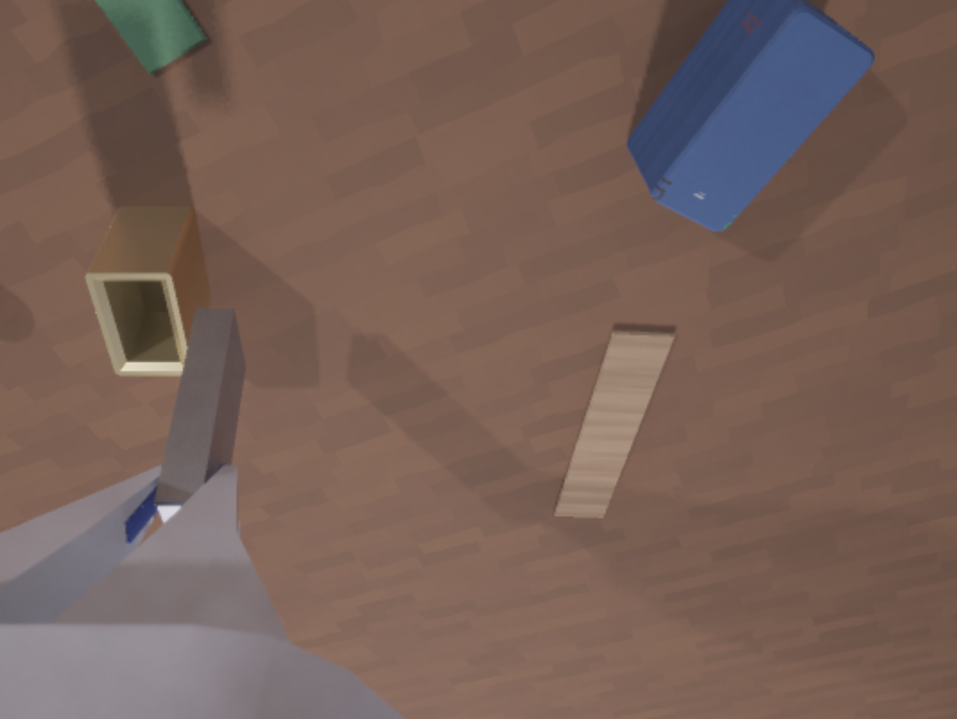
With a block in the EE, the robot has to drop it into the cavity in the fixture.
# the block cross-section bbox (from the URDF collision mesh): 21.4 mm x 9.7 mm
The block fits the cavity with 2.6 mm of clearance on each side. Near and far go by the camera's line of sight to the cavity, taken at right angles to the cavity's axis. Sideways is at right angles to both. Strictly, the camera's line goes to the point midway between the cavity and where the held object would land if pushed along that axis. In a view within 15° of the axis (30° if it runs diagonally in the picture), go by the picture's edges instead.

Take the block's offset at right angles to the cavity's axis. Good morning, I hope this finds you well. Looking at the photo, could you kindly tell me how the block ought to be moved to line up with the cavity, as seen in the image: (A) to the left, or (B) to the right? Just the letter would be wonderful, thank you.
A

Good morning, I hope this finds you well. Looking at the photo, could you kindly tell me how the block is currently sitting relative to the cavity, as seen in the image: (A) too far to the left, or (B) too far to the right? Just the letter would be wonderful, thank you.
B

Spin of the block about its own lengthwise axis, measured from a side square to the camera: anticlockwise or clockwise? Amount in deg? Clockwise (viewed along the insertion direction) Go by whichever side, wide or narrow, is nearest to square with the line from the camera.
anticlockwise, 16°

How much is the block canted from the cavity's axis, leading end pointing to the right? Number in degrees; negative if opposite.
-3

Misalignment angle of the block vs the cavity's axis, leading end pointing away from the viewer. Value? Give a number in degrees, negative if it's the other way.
-7

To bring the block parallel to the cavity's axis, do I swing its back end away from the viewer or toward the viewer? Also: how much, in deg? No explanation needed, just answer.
toward, 7°

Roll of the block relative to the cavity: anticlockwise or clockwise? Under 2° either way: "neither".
neither

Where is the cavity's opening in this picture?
(141, 327)

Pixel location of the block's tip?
(222, 336)

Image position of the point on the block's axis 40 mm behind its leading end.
(200, 459)

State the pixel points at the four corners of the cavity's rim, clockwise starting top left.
(100, 284), (159, 284), (179, 366), (125, 366)

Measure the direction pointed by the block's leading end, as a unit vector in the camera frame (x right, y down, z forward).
[0.00, -0.79, 0.62]

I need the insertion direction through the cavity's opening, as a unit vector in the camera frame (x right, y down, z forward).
[0.00, -0.70, 0.71]

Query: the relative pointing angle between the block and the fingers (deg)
37°

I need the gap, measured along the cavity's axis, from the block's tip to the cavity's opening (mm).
3.1 mm

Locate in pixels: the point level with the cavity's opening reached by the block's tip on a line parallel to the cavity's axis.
(223, 329)

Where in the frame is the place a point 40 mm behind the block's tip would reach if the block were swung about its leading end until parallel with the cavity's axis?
(196, 444)

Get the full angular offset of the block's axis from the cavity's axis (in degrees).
7°
